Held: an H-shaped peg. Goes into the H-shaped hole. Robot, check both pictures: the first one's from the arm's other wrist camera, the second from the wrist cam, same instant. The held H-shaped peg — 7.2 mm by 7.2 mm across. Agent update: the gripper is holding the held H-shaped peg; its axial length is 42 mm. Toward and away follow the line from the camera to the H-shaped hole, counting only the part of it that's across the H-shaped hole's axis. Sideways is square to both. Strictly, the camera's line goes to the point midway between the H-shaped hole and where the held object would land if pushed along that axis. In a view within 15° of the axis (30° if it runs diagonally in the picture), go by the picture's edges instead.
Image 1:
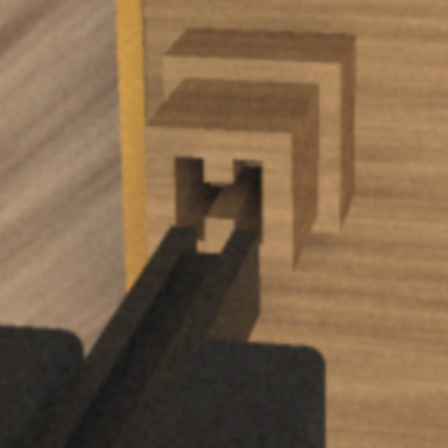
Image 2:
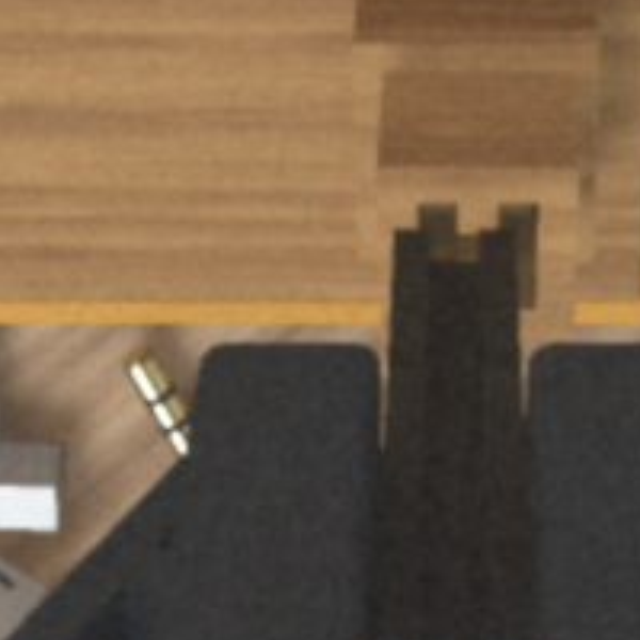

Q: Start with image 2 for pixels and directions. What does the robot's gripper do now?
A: Shift the H-shaped peg 1 mm right and 3 mm away from the camera. Then guide it straight in.
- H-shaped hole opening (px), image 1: [218, 200]
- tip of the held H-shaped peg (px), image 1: [217, 267]
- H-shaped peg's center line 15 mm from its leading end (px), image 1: [173, 347]
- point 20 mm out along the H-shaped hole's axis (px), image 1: [161, 295]
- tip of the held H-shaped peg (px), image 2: [454, 277]
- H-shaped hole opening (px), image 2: [477, 257]
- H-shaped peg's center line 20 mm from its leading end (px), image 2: [454, 458]
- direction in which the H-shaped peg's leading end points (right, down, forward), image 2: [0.00, -0.53, 0.85]
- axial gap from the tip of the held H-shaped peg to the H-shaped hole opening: 8 mm
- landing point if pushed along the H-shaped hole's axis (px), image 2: [454, 218]
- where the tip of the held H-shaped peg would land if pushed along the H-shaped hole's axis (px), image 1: [236, 232]
